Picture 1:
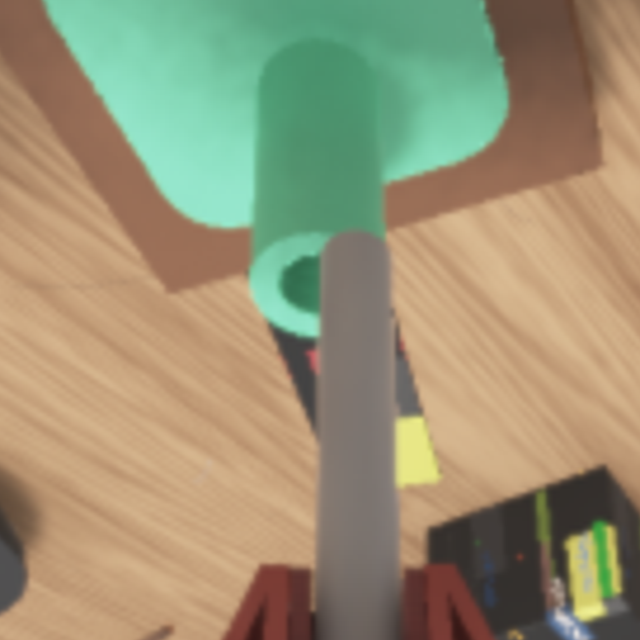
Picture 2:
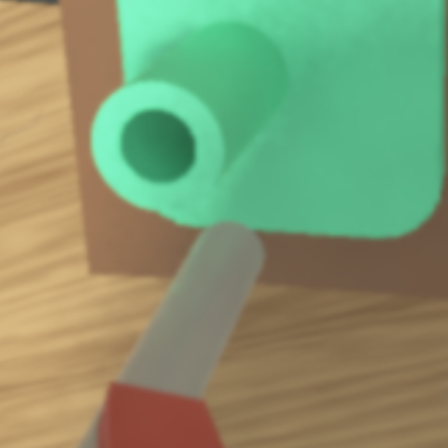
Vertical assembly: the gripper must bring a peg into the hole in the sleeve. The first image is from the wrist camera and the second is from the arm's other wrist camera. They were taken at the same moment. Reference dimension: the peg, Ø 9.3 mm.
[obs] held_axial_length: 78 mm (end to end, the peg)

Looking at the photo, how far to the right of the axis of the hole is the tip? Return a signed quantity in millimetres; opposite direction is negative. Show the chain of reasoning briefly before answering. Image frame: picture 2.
Tip at [230, 252], hole at [157, 147]
Gap along the axis ≈ 11.7 mm
Pushed straight in, it lands at [252, 221]
Its miss has a component of 95.8 px to the right
Scale that way ≈ 6.87 px/mm
Offset = 95.8 / 6.87 = 13.9 mm
Final answer: 13.9

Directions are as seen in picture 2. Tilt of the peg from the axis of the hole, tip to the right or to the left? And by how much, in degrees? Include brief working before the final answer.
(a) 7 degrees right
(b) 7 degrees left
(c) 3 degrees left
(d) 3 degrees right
Tip at [230, 252]
30 mm back along its center line: [175, 357]
If it were straight, that would be at [159, 352]
The difference has a component of 15.4 px to the right
At about 8.44 px/mm, that's 15.4 / 8.44 = 1.8 mm
Its tail end leans asin(1.8 / 30) = 3° that way, so its tip points to the left
Final answer: c

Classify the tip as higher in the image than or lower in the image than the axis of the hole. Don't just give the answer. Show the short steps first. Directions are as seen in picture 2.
Tip at [230, 252], hole at [157, 147]
Gap along the axis ≈ 11.7 mm
Pushed straight in, it lands at [252, 221]
Its miss has a component of 64.7 px toward the bottom of the picture
Scale that way ≈ 6.56 px/mm
Offset = 64.7 / 6.56 = 9.9 mm
Final answer: Lower
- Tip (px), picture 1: [356, 260]
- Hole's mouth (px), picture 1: [318, 287]
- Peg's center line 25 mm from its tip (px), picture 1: [357, 408]
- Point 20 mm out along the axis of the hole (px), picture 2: [107, 195]
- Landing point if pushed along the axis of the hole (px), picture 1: [355, 194]
